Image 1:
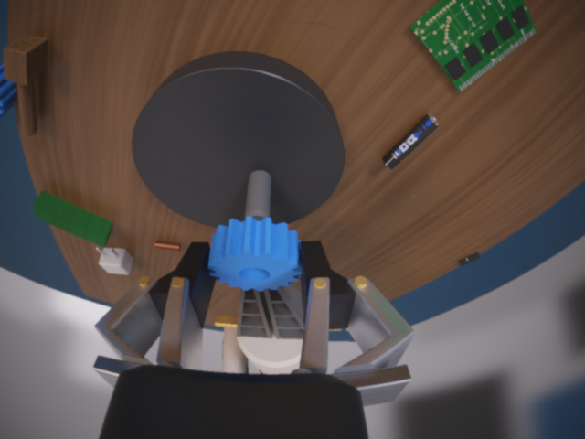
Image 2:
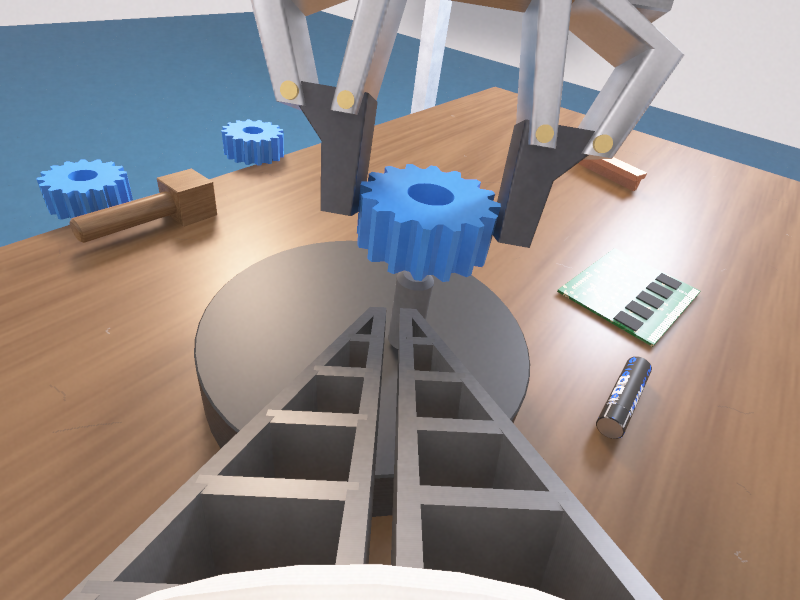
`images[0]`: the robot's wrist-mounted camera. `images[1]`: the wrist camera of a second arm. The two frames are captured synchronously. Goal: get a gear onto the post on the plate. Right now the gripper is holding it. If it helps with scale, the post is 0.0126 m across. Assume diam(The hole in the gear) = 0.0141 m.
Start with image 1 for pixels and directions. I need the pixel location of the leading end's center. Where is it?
[256, 242]

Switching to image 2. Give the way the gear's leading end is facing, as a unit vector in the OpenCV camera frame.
[-0.12, 0.77, 0.62]

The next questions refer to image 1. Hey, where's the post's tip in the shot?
[257, 220]

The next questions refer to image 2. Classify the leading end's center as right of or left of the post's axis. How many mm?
0 mm

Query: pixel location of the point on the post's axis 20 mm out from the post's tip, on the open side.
[425, 221]

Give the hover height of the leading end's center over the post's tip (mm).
13 mm

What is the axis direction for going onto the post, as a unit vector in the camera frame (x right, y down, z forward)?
[-0.12, 0.77, 0.62]

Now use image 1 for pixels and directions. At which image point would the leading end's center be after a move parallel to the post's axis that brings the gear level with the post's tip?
[257, 220]

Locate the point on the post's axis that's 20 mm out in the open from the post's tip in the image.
[255, 255]

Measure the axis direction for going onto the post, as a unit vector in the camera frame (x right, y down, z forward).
[-0.03, -0.81, 0.59]

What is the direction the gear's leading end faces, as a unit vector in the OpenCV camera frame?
[-0.03, -0.81, 0.59]

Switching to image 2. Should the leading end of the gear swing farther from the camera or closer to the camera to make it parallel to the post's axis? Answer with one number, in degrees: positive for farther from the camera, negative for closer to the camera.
0

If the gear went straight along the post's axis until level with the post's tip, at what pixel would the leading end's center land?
[416, 274]

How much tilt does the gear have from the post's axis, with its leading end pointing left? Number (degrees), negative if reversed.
0

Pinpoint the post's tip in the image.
[416, 274]

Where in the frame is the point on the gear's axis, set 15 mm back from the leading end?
[429, 199]

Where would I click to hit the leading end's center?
[422, 242]
